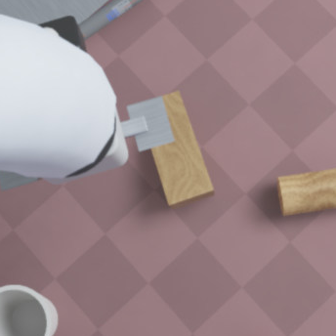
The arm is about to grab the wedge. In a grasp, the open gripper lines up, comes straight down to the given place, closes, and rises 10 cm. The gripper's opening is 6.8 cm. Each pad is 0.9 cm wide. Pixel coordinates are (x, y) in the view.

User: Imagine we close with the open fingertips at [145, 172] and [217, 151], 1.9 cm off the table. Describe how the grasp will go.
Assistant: It's held firmly, and lifts cleanly.
